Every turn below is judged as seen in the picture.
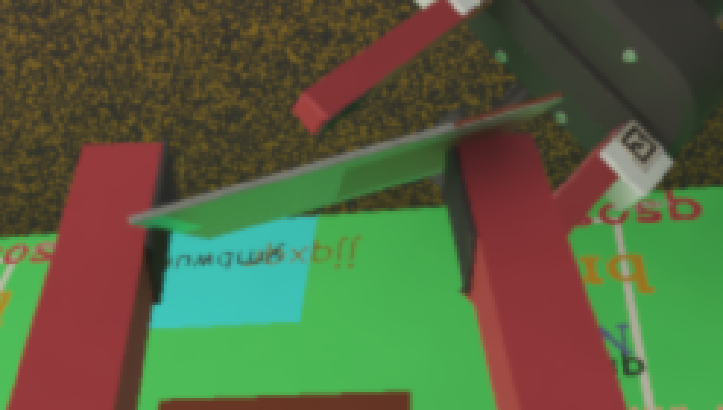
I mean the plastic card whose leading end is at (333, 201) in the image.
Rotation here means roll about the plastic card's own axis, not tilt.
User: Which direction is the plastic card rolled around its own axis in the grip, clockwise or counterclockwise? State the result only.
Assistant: counterclockwise
